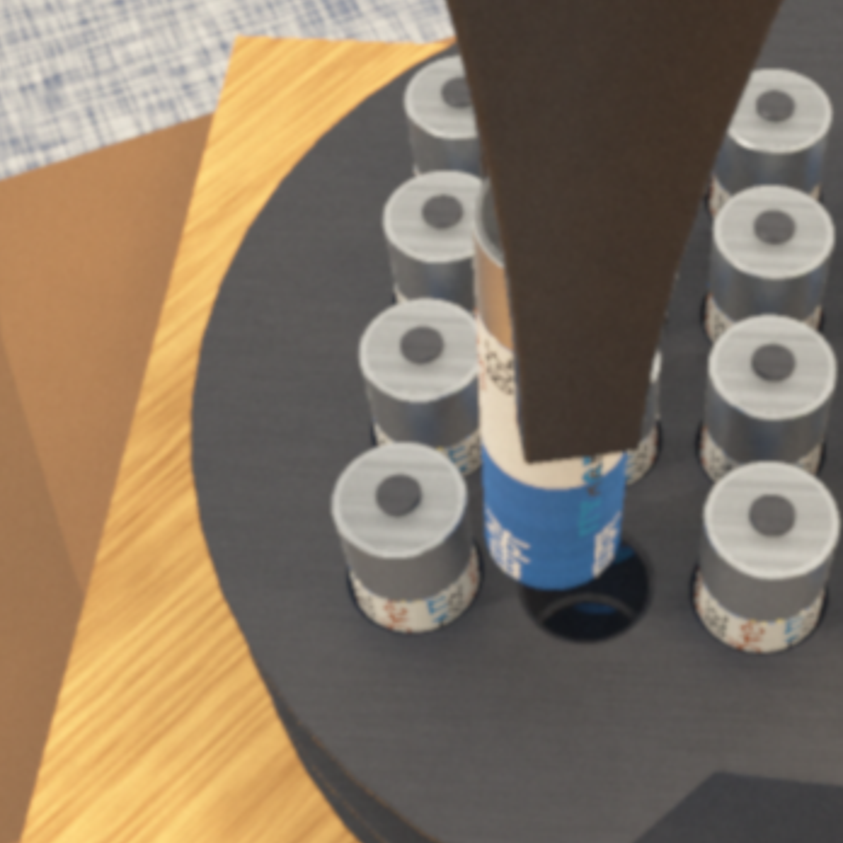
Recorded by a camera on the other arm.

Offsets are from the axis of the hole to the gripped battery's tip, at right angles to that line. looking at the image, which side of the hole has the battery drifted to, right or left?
left
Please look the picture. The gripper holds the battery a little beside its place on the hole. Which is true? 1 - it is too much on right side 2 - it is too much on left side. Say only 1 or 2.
2
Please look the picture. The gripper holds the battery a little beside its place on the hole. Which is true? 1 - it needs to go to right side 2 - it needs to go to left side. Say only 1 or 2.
1
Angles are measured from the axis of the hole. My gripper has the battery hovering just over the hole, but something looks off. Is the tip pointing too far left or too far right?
Too far left.
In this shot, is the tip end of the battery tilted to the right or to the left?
It's tilted to the left.
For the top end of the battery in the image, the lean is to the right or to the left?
right
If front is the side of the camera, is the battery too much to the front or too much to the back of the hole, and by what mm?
Too much to the front, 2 mm.
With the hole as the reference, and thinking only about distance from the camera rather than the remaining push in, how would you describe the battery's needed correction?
Further from the camera
